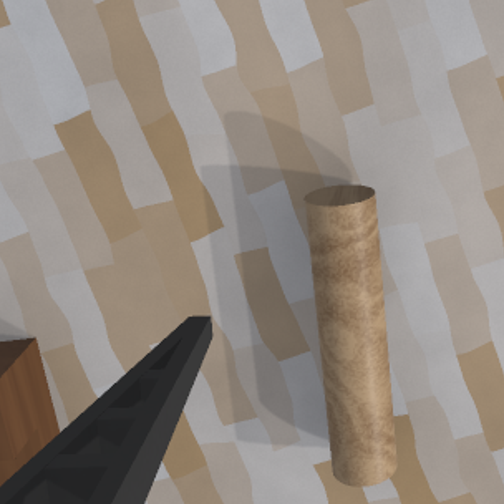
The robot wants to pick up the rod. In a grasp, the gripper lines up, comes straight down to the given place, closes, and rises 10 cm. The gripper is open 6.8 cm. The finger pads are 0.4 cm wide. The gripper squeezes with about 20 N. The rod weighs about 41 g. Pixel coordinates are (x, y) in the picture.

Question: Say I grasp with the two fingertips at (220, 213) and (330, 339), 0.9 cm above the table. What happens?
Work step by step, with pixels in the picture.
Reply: Way in: a finger hits the rod at (337, 363).
Answer: A finger hits the rod on the way in.
